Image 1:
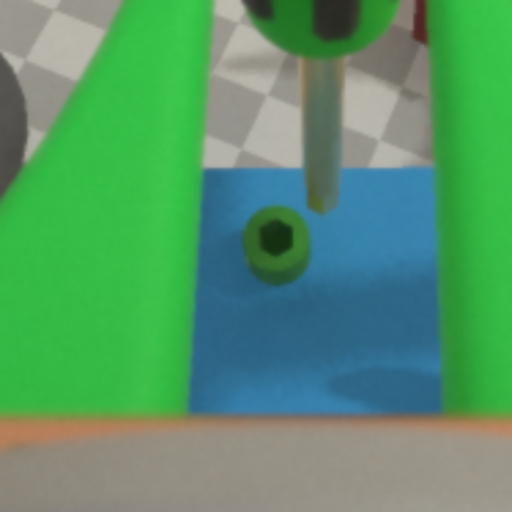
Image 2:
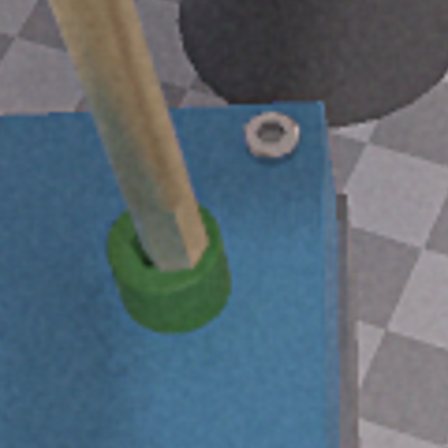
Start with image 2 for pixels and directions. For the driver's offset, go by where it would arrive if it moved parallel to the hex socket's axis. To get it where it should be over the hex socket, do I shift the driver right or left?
left
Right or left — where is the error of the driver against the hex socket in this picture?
Right
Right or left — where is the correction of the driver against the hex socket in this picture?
Left
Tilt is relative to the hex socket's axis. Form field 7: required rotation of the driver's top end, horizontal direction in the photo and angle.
Right, 2°
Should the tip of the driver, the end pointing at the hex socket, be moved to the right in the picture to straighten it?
No
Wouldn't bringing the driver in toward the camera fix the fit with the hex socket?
No
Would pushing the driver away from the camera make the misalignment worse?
No
